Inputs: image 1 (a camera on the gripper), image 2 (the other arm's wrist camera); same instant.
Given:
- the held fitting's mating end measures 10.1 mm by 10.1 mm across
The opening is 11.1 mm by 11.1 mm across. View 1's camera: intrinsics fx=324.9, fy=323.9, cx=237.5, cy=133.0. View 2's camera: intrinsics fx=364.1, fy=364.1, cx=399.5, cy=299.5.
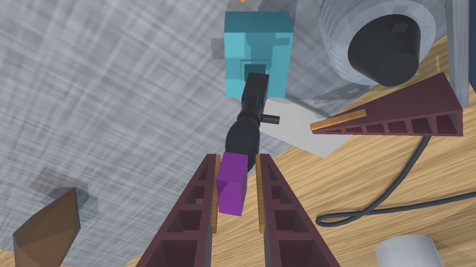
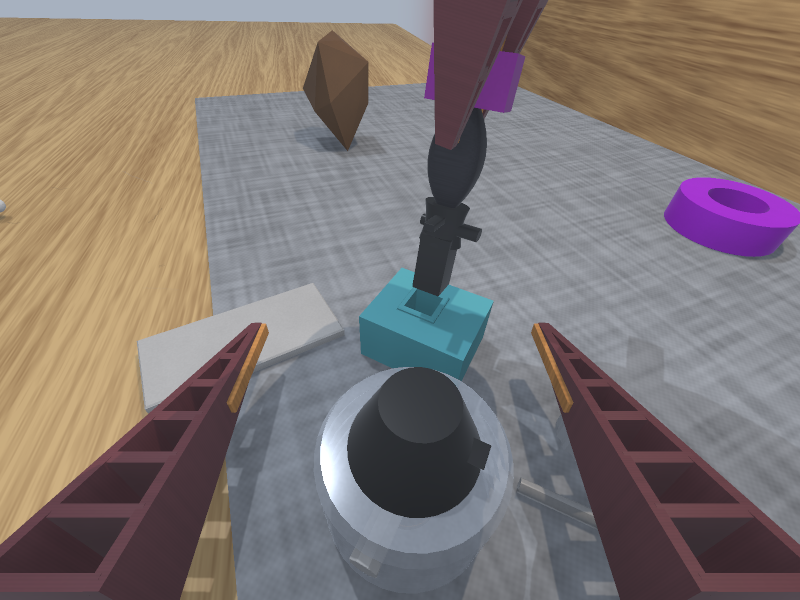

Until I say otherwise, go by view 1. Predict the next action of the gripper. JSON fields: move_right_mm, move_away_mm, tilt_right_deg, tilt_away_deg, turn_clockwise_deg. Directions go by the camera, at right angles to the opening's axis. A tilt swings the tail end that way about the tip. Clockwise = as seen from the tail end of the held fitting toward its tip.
{"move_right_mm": -1.7, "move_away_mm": 2.4, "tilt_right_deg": 11, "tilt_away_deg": 1, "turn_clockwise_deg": 0}
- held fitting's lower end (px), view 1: [258, 81]
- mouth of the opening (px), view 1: [254, 73]
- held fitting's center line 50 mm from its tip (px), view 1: [239, 157]
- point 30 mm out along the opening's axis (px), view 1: [257, 111]
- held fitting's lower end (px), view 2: [430, 286]
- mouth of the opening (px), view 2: [423, 302]
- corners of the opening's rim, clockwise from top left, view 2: [417, 288], [443, 298], [431, 316], [404, 305]
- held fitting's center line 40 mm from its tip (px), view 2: [454, 170]
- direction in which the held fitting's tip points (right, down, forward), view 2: [-0.13, 0.83, 0.54]
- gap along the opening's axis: 10.2 mm
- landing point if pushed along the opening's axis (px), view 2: [428, 306]
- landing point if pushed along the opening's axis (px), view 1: [257, 69]
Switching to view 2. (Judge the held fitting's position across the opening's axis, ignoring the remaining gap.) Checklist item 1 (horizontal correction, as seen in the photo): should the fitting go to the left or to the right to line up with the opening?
Left
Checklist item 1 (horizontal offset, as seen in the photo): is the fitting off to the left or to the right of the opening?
Right
